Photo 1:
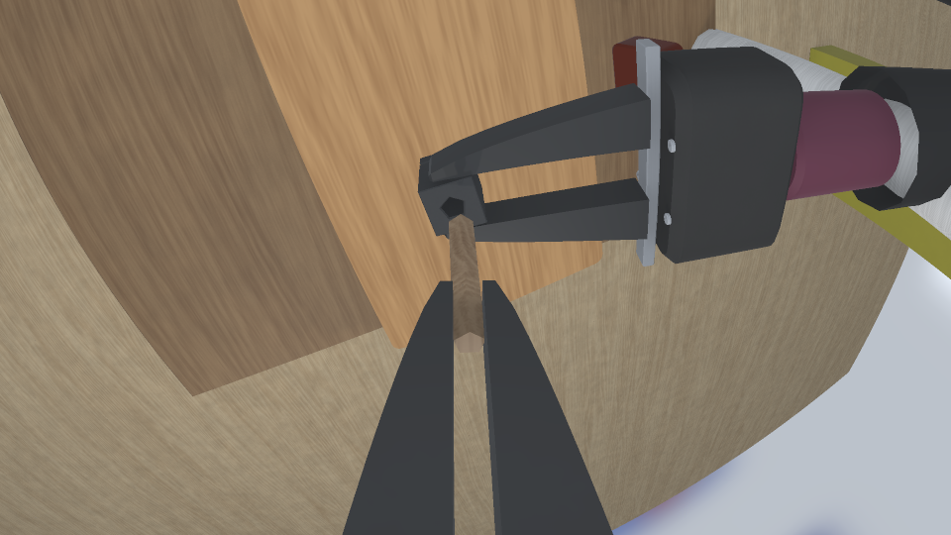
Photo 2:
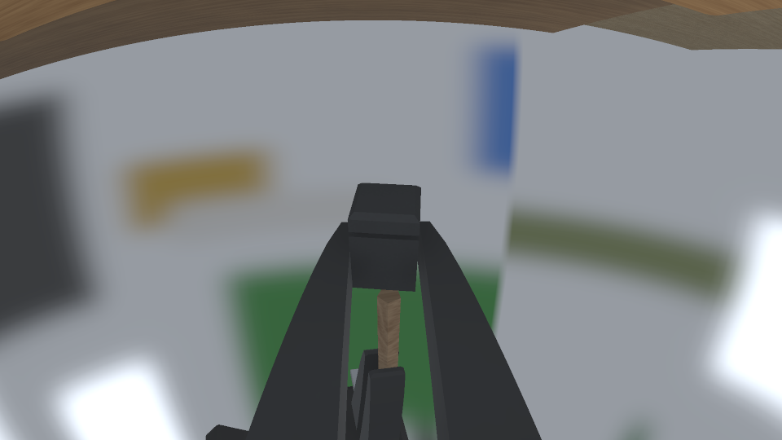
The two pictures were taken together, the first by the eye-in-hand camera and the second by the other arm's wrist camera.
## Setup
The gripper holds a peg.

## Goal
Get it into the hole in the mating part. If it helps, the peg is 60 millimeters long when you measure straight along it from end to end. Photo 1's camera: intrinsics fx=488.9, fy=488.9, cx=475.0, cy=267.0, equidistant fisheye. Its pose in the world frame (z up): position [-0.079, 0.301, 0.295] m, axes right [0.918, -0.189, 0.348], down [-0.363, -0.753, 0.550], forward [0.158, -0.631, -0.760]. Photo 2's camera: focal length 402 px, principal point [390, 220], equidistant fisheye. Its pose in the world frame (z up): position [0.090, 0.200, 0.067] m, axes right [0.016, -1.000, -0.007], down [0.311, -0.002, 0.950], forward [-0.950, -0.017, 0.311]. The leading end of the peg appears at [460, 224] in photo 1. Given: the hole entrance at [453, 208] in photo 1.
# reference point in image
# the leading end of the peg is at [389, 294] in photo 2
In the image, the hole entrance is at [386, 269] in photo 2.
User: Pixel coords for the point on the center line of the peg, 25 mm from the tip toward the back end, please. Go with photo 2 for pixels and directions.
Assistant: [388, 334]

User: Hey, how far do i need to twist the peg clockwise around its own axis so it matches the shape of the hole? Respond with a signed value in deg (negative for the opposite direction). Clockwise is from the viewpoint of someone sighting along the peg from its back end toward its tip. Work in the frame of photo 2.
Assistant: -17

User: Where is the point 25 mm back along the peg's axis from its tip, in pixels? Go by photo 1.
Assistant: [463, 265]

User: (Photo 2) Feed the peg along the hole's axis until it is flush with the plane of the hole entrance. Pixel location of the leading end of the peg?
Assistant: [389, 274]

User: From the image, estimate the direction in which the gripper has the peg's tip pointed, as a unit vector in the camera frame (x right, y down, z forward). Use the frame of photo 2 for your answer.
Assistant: [0.01, -0.82, -0.57]

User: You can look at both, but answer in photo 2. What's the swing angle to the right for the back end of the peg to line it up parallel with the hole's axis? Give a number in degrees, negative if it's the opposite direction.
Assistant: 0

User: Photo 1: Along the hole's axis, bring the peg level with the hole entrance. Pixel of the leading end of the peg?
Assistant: [459, 209]

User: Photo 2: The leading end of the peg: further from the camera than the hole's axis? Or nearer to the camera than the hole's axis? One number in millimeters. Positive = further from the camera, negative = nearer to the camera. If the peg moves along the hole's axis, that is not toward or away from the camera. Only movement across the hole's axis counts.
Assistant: -2.3

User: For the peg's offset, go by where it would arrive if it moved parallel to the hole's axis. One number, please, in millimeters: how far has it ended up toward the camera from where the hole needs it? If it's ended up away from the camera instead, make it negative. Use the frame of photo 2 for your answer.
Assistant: +2.3 mm

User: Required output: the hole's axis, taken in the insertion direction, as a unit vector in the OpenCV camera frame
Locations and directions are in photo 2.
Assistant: [0.01, -0.82, -0.57]

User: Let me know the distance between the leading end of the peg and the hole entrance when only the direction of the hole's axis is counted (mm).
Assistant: 10.9 mm

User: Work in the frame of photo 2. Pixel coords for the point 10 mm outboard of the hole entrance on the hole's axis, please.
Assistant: [386, 288]

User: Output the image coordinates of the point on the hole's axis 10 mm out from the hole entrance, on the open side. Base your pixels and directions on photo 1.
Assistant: [454, 221]
